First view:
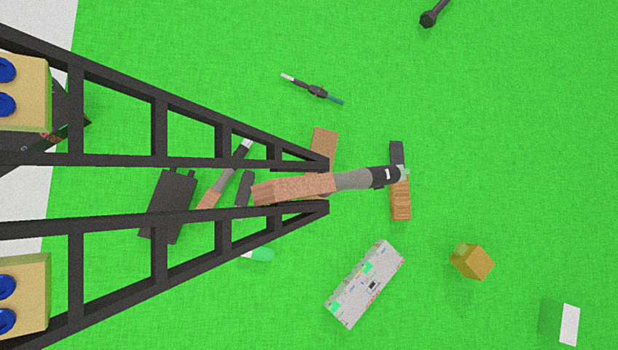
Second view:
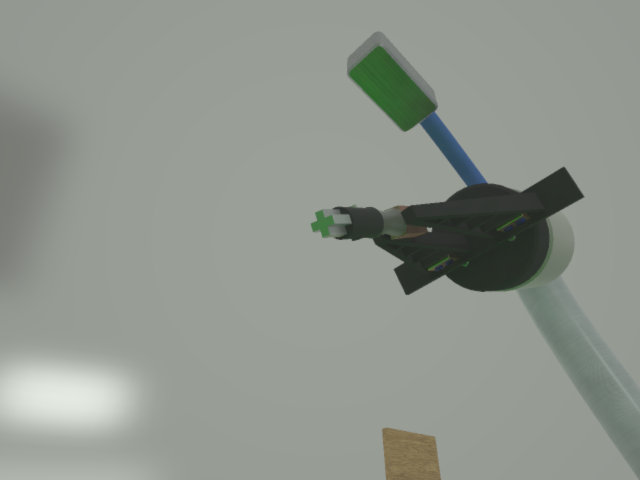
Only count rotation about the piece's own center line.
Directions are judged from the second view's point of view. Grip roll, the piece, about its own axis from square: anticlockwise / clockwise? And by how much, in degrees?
12° clockwise
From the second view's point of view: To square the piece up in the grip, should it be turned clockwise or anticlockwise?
anticlockwise
